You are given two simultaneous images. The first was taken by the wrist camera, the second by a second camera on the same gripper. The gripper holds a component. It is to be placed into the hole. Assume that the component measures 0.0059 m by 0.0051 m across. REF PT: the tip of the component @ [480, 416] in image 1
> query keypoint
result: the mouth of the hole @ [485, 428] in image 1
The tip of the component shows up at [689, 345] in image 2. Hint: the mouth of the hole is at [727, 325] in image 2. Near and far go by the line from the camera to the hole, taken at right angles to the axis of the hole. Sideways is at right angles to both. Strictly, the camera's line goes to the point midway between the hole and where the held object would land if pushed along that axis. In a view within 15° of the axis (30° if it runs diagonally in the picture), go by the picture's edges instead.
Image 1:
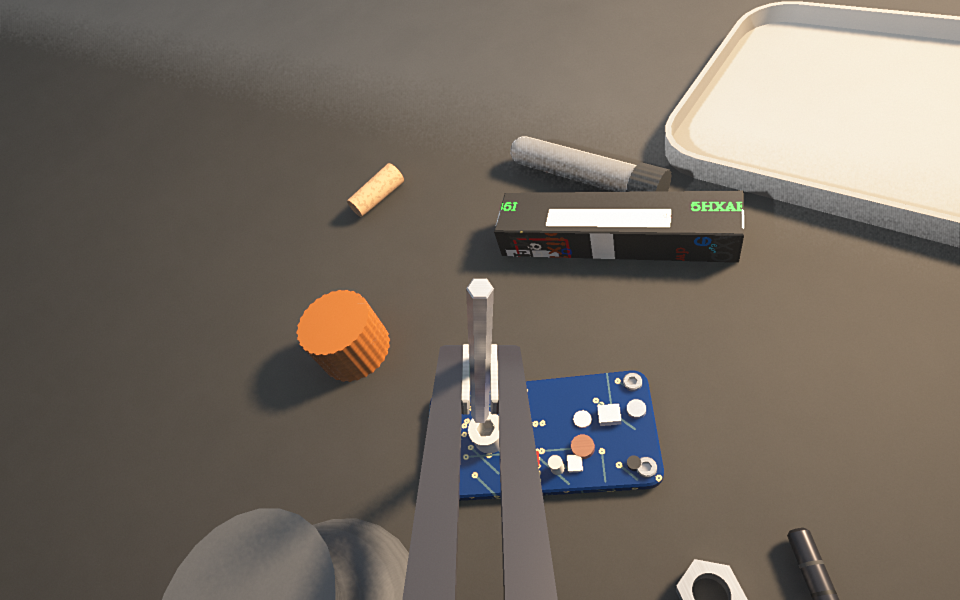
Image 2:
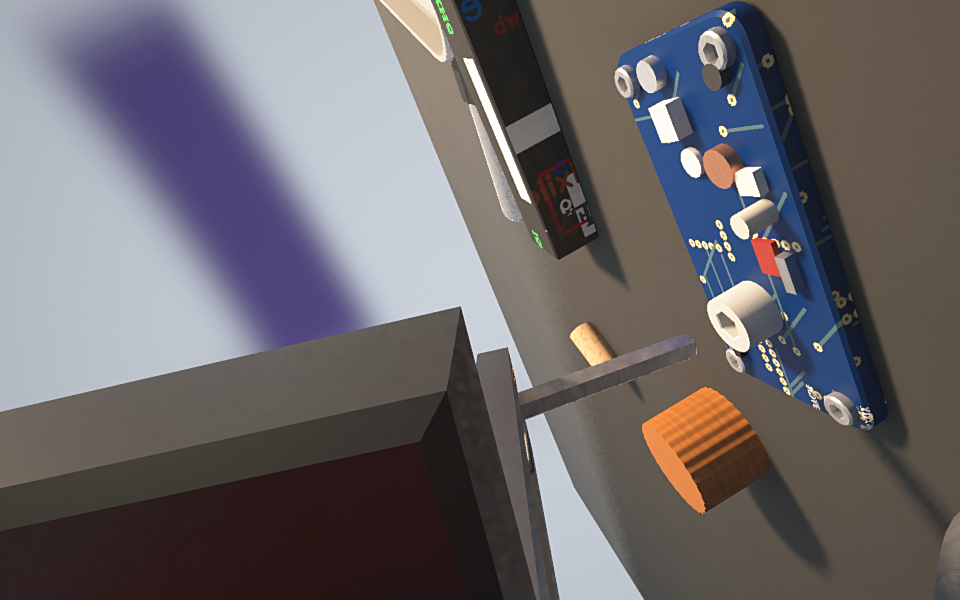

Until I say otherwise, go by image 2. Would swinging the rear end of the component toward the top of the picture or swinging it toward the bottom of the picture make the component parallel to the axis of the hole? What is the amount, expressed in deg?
9.3° down
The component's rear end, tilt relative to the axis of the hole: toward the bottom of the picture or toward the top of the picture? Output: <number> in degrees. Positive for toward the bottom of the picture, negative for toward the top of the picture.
-9.3
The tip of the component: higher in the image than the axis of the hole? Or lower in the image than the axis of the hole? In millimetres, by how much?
0.6 mm higher
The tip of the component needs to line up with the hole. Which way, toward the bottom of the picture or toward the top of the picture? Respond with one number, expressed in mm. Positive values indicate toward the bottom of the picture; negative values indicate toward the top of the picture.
0.6
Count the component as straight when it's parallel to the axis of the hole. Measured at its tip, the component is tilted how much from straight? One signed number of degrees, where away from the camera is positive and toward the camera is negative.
+11.6°
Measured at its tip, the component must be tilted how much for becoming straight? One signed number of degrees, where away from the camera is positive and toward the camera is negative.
-11.6°
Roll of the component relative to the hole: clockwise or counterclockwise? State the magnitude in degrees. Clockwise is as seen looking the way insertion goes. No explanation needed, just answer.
0.0°
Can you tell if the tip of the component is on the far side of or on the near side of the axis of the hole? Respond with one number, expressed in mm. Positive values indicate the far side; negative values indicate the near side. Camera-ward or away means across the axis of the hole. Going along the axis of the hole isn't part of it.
0.4
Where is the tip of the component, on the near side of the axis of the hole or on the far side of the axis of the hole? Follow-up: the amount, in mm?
0.4 mm to the far side
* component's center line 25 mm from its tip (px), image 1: [480, 388]
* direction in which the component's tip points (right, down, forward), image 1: [0.00, 0.51, 0.86]
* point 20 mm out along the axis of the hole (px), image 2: [646, 374]
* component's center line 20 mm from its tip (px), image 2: [604, 376]
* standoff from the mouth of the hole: 9.0 mm
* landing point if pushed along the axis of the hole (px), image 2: [725, 324]
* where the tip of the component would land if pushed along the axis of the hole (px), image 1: [486, 426]
